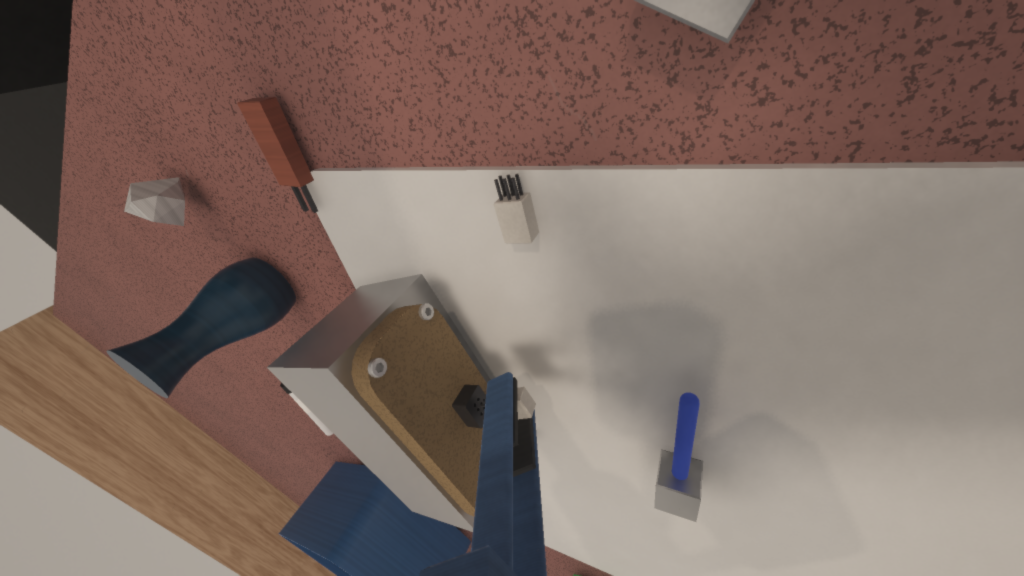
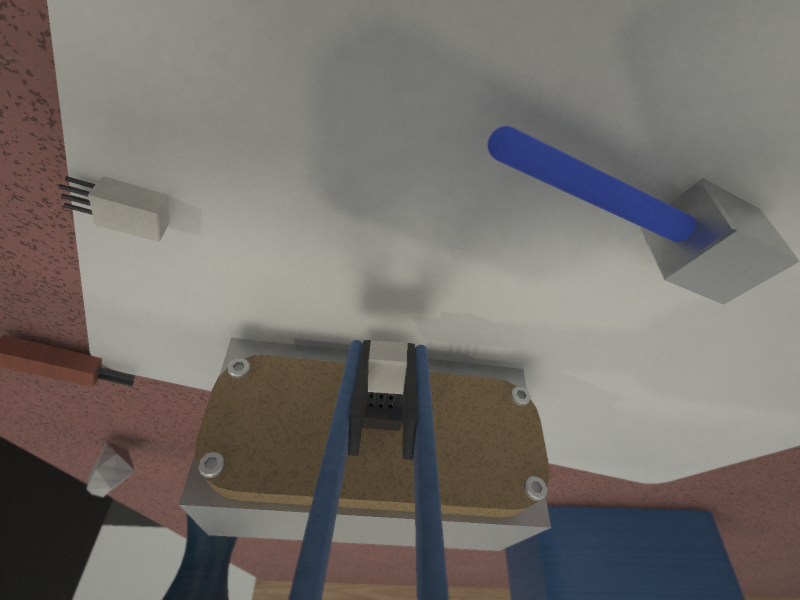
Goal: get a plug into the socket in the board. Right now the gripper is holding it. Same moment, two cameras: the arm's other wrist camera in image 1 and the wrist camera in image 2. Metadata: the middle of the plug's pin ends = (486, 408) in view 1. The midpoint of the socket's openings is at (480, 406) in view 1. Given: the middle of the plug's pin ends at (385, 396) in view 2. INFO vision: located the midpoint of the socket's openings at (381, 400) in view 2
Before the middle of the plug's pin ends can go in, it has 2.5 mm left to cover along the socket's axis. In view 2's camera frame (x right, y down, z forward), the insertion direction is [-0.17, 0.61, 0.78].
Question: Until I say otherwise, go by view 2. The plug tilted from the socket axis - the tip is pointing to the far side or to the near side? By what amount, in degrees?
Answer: 6° to the near side
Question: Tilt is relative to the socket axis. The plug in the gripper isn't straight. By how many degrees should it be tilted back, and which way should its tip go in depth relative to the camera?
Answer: 6°, tip away from the camera
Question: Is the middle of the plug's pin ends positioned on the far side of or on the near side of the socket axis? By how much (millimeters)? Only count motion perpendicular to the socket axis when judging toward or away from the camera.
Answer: 0 mm
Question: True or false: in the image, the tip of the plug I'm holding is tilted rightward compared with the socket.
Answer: True
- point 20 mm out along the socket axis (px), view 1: (525, 410)
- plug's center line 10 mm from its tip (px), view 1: (508, 404)
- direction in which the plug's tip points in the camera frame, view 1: [-0.81, 0.28, 0.51]
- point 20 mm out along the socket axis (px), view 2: (393, 363)
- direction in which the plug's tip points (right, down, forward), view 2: [-0.07, 0.72, 0.69]
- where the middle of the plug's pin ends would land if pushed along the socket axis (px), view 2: (383, 400)
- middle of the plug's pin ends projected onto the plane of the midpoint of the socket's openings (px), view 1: (481, 407)
